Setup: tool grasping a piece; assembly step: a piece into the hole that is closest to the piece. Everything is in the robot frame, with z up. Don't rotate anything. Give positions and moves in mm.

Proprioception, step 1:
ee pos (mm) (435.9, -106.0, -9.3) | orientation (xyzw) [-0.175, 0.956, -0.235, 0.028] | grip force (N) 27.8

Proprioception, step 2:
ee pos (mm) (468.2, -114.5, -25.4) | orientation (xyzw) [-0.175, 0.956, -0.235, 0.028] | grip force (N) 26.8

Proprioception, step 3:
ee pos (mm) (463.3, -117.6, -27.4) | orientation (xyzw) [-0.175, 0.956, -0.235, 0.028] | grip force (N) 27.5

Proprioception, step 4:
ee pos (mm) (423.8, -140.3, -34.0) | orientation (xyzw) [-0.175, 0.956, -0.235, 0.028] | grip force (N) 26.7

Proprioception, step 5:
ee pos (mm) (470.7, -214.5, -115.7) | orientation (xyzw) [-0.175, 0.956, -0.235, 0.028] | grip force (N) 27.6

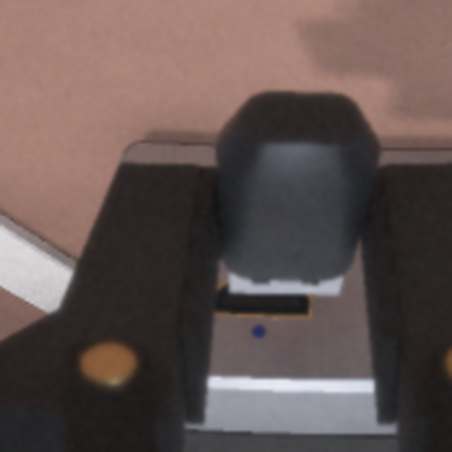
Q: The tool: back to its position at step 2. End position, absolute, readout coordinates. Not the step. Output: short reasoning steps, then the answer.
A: Now at (470.7, -214.5, -115.7)
Move by (-2.5, 100.0, 90.3)
x: 470.7 - 2.5 = 468.2
y: -214.5 + 100.0 = -114.5
z: -115.7 + 90.3 = -25.4
=> (468.2, -114.5, -25.4)
